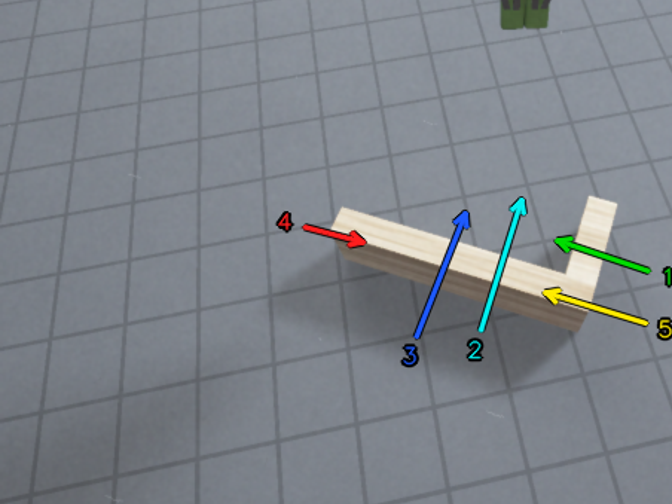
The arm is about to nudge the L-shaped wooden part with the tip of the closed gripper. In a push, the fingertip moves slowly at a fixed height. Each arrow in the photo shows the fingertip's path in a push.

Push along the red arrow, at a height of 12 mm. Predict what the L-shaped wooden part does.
It slides along with almost no turn.
